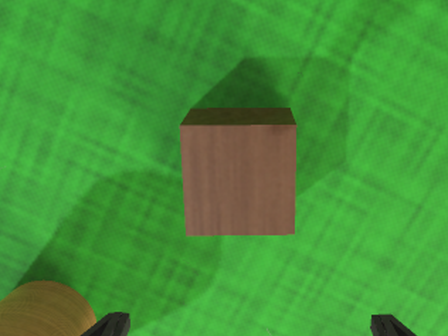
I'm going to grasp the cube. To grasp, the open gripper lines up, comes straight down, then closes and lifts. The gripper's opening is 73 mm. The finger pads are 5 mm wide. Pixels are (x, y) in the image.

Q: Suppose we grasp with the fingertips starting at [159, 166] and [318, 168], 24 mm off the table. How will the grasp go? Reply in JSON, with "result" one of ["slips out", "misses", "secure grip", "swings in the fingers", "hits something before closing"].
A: {"result": "secure grip"}
